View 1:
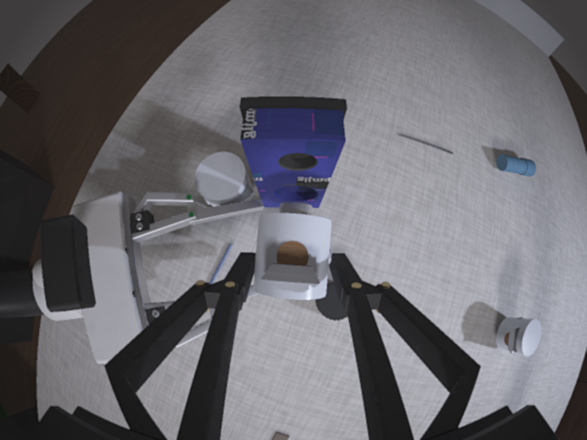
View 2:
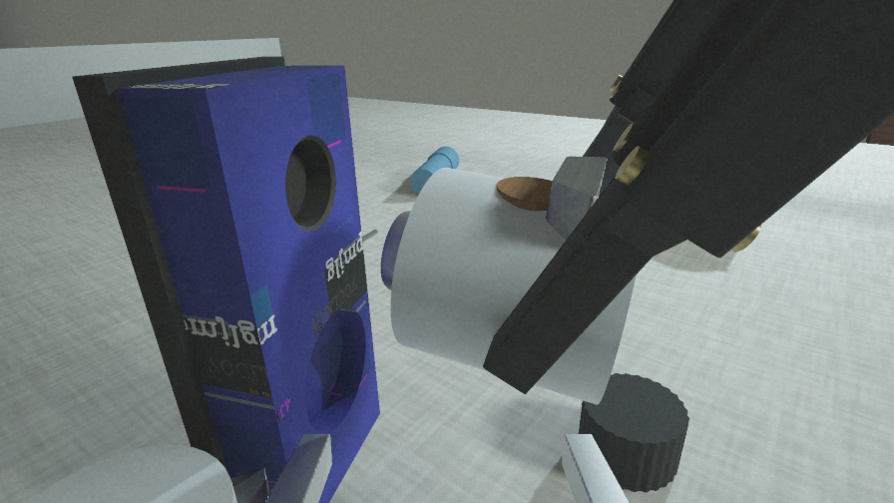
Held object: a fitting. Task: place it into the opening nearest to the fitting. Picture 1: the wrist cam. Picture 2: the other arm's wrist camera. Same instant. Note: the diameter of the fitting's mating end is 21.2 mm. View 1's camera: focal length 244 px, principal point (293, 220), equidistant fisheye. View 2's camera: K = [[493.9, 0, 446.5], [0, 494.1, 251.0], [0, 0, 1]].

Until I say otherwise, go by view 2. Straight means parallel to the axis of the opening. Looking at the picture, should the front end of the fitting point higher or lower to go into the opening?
lower
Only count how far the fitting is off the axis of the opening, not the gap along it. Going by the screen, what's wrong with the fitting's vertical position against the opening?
It's low
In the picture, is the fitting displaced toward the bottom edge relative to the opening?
Yes
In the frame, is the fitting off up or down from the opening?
down
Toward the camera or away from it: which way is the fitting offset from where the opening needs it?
Away
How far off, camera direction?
5.7 mm too far from the camera.
